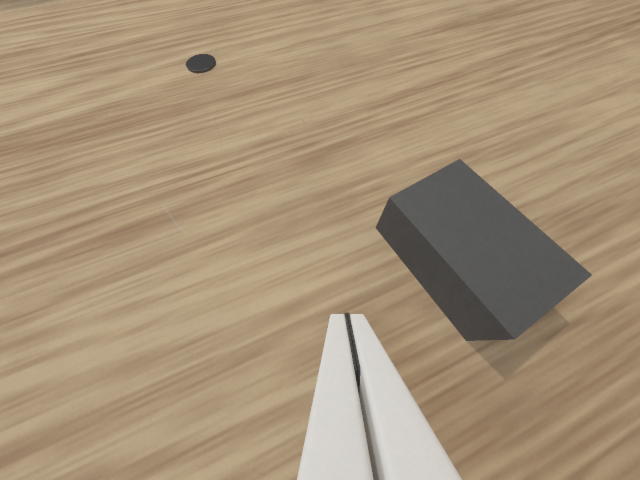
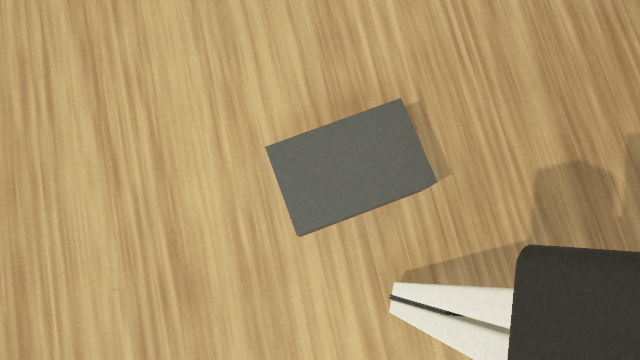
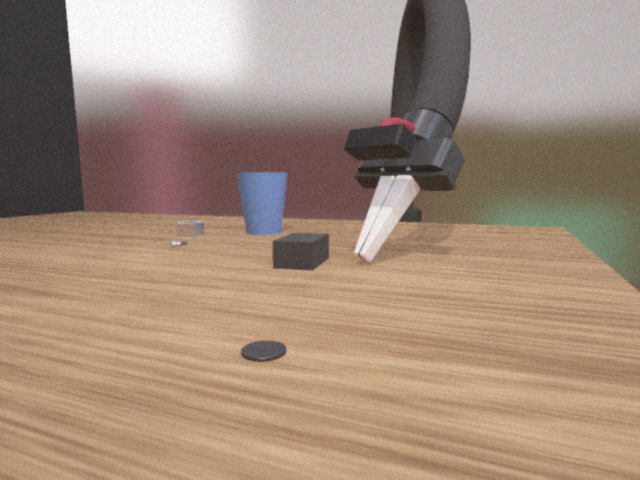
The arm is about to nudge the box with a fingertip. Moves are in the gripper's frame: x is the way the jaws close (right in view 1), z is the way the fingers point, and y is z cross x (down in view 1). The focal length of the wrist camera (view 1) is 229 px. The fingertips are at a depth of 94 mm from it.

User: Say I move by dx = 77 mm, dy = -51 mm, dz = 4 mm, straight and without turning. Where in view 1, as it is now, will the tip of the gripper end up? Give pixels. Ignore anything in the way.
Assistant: (559, 201)

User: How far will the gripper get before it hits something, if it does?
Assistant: About 37 mm
